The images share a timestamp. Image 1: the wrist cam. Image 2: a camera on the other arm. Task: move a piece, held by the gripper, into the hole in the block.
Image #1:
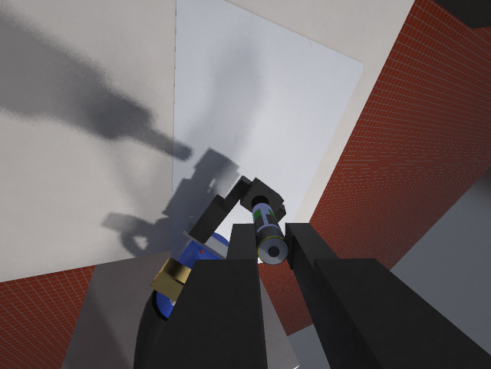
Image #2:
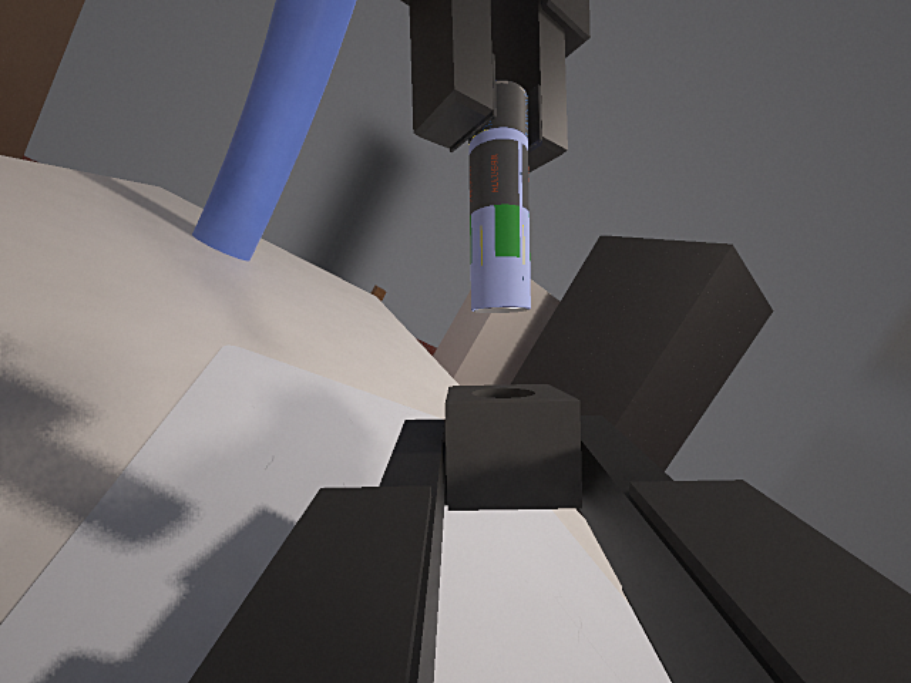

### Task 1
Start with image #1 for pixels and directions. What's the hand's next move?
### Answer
It's lined up and straight, so push it straight in.
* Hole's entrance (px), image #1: [260, 204]
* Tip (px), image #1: [262, 212]
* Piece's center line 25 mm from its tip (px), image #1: [265, 223]
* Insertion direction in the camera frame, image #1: [0.00, -0.18, 0.98]
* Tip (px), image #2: [500, 310]
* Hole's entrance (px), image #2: [503, 392]
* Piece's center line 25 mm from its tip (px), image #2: [499, 230]
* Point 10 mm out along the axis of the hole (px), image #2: [502, 360]
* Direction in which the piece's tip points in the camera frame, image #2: [0.02, 1.00, 0.00]
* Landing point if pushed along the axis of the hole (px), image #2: [502, 392]
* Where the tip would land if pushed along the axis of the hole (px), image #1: [259, 204]
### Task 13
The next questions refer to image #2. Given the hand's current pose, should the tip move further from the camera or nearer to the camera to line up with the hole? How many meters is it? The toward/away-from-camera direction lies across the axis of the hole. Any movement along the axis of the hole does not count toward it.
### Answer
0.0003 m further
